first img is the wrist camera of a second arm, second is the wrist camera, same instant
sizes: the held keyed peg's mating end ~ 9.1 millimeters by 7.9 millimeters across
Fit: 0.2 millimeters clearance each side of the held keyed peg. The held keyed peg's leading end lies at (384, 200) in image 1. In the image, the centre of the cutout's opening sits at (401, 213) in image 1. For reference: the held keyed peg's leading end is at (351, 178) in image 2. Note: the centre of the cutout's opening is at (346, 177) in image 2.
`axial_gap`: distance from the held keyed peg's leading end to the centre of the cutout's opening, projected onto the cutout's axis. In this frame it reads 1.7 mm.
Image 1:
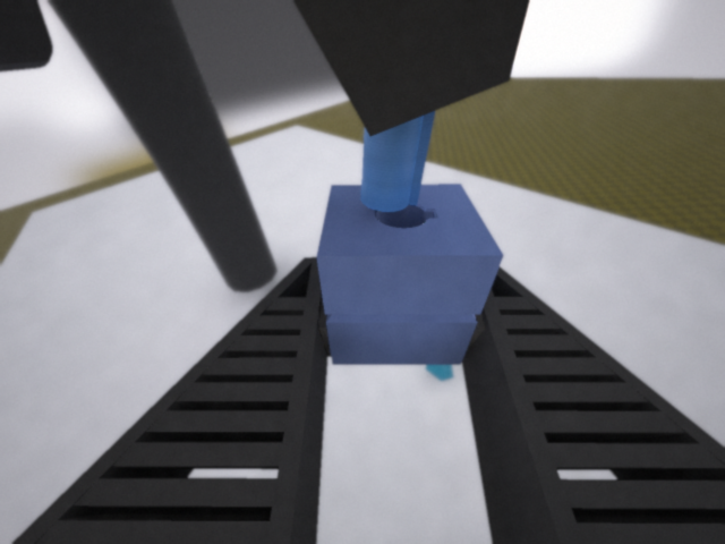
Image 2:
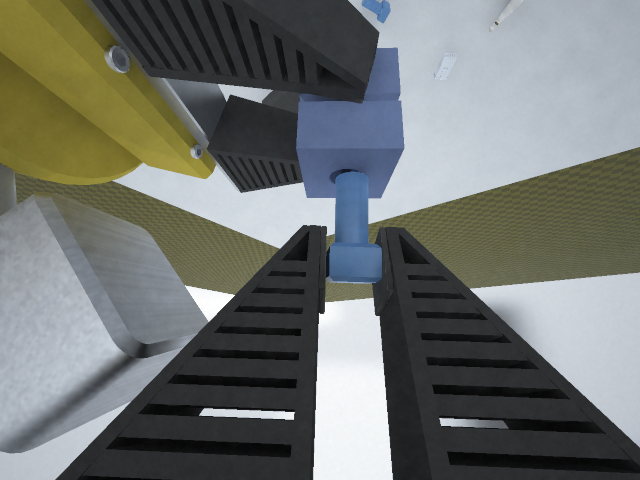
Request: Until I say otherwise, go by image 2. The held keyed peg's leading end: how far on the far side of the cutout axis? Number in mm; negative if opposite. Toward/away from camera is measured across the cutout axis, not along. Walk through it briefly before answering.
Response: Image 2: leading end at (351, 178), cutout at (346, 177)
Image 1: leading end at (384, 200), cutout at (401, 213)
Let g be the gap along the axis, d the offset away from image 2's camera, and s the offset to the right in image 2
s ≈ 1.4 mm
In image 2 it looks 0.2 mm out along the axis: 0.88 g + 0.48 d - 0.01 s = 0.2
In image 1 it looks -2.9 mm across the axis (right is positive): 0.98 d - 0.21 s = -2.9
Solving: g = 1.7 mm, d = -2.7 mm
So: -2.7
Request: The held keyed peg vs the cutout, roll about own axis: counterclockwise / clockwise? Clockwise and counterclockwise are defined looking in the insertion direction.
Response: clockwise
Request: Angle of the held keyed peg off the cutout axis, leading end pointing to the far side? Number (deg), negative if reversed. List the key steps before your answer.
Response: Leading end at (351, 178)
20 mm back along its center line: (351, 260)
If it were straight, that would be at (352, 259)
The difference has a component of 1.0 px to the far side
At about 0.79 px/mm, that's 1.0 / 0.79 = 1.3 mm
Its rear end leans asin(1.3 / 20) = 4° that way, so its leading end points to the near side
So: -4
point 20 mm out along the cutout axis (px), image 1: (415, 61)
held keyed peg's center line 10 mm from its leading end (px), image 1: (392, 134)
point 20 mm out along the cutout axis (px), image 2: (346, 254)
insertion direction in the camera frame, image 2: [0.03, -0.97, 0.25]
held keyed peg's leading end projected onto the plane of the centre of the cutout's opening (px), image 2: (351, 172)
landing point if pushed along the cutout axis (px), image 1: (384, 209)
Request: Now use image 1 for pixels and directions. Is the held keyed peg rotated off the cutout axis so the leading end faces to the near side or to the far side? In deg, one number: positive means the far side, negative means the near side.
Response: 0
